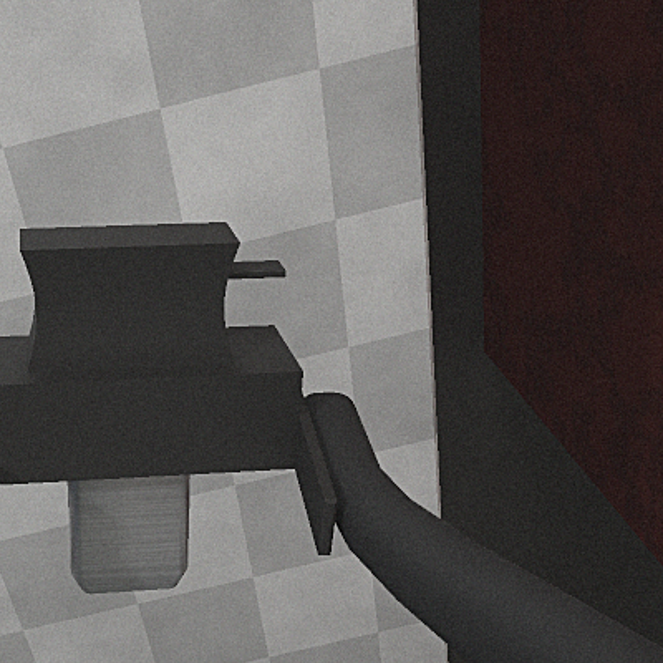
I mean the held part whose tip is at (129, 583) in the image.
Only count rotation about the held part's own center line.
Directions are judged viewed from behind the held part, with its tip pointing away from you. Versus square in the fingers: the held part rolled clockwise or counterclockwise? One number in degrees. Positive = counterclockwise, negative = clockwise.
+6
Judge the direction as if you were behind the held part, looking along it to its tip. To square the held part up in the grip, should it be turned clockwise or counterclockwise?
clockwise
